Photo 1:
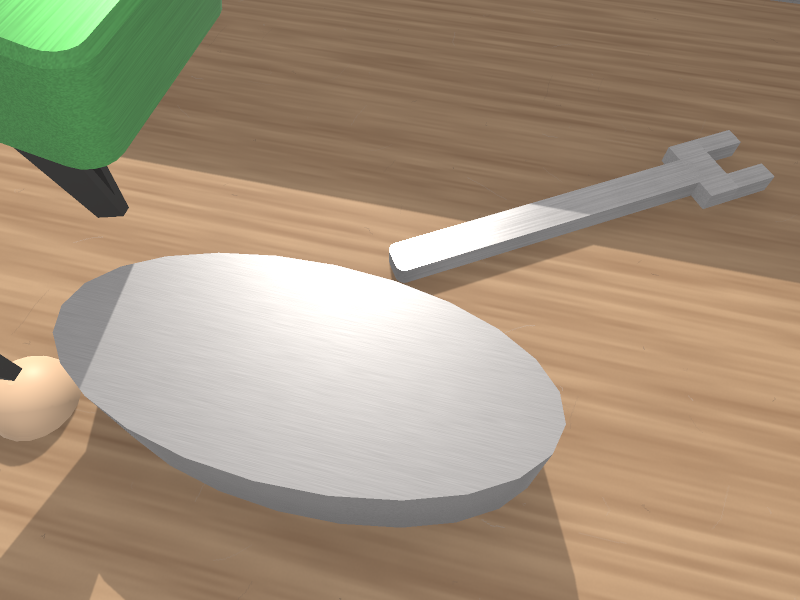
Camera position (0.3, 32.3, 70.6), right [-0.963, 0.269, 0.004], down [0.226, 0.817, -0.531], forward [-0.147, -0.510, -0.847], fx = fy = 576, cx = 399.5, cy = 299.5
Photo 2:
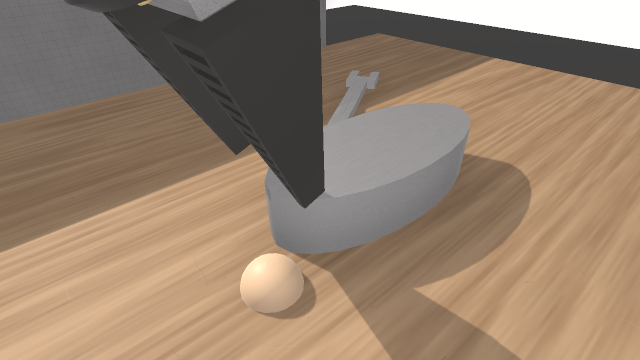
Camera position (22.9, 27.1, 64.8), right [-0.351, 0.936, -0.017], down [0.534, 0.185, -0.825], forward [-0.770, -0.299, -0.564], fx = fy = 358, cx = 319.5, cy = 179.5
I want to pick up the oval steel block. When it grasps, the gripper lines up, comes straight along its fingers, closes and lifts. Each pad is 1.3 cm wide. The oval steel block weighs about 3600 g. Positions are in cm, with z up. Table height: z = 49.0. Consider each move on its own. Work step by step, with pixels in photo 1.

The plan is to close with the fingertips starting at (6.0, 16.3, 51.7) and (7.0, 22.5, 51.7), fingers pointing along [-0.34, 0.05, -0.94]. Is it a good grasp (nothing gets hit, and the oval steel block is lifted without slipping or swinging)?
Open fingertips: (155, 257) and (136, 402)
Their height above the table: 2.7 cm
Way in: a finger hits the oval steel block at (83, 393).
Answer: No.

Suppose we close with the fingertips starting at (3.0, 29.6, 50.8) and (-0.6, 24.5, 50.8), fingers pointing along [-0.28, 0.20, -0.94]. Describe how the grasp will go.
Open fingertips: (288, 589) and (363, 407)
Their height above the table: 1.8 cm
Way in: a finger hits the oval steel block at (318, 369).
Answer: A finger hits the oval steel block on the way in.
